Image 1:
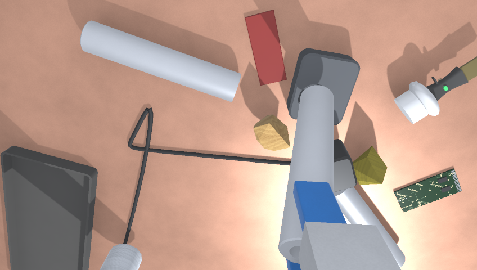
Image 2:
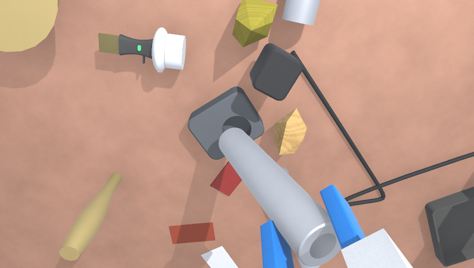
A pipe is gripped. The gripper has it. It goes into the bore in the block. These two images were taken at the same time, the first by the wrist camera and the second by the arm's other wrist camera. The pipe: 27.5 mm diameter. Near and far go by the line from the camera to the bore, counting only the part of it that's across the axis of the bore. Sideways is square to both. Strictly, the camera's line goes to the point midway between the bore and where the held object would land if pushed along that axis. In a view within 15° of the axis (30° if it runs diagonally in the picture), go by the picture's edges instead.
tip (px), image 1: (316, 99)
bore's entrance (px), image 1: (313, 99)
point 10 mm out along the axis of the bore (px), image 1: (315, 103)
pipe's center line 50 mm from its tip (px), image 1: (313, 138)
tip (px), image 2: (233, 141)
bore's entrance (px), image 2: (236, 129)
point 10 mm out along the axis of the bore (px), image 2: (237, 133)
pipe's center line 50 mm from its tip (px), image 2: (254, 166)
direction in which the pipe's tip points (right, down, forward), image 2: [-0.34, -0.36, 0.87]
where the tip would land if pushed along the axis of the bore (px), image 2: (232, 134)
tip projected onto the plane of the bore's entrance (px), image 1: (313, 92)
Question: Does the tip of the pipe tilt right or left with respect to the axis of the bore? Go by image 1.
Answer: right
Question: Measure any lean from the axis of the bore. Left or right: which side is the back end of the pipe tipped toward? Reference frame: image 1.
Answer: Left
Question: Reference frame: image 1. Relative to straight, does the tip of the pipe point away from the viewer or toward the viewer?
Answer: toward
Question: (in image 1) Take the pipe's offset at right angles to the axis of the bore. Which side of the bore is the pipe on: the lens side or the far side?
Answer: the lens side
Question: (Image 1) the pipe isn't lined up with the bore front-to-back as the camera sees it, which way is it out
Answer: forward, toward the camera
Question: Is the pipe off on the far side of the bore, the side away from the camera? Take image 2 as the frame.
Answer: Yes
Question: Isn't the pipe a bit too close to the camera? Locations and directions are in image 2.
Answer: No
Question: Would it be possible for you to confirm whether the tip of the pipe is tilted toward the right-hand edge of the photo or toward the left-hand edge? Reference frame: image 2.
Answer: It is tilted toward the left-hand edge.
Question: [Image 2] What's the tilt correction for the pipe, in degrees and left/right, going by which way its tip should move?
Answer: 18° right
